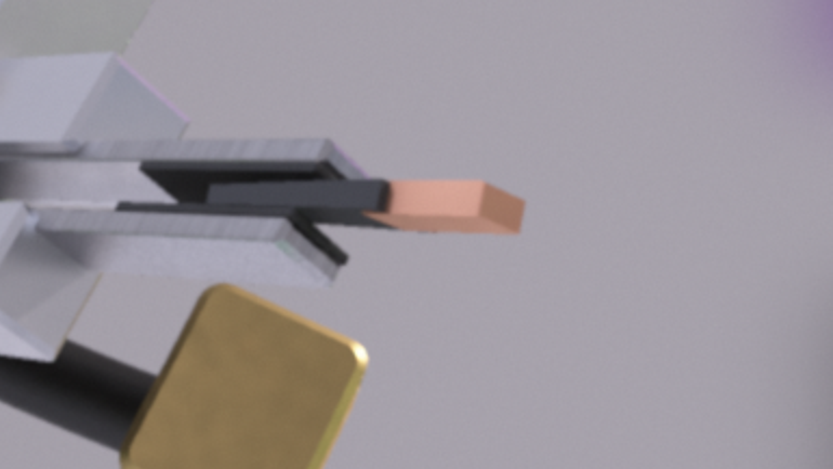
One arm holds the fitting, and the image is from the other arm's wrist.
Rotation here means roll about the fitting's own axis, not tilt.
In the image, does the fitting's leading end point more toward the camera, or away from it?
toward
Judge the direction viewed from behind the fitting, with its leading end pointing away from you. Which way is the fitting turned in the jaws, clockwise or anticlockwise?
clockwise
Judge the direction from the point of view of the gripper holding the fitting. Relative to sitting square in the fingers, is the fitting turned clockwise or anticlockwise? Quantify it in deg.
clockwise, 18°
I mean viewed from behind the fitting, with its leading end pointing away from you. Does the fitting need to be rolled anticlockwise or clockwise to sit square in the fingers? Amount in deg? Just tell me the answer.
anticlockwise, 18°
